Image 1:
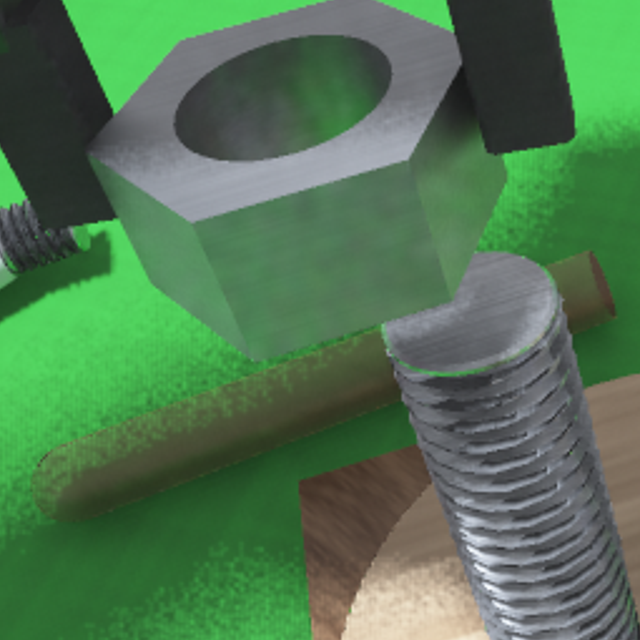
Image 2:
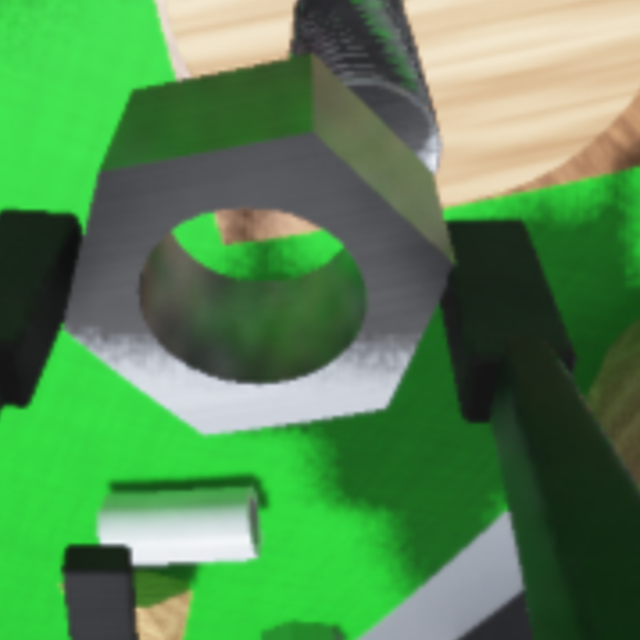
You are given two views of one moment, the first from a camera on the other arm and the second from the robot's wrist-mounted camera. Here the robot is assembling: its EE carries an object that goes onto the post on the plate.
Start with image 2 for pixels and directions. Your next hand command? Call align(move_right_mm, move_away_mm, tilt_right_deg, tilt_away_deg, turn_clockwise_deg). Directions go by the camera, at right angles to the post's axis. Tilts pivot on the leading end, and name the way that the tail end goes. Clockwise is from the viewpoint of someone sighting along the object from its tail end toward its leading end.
align(11.1, -0.1, -1, -3, 0)
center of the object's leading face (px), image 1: (334, 232)
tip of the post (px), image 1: (468, 305)
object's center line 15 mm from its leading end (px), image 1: (290, 111)
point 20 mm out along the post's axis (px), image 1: (422, 151)
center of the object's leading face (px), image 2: (260, 204)
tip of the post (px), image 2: (361, 155)
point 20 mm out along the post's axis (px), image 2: (368, 243)
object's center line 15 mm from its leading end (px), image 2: (253, 290)
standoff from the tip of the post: 12.3 mm
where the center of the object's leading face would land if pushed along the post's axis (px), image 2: (266, 154)
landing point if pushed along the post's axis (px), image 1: (367, 321)
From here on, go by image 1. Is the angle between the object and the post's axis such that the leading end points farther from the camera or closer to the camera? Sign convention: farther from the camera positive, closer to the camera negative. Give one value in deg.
3
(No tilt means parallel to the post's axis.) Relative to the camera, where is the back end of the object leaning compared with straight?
Toward the camera
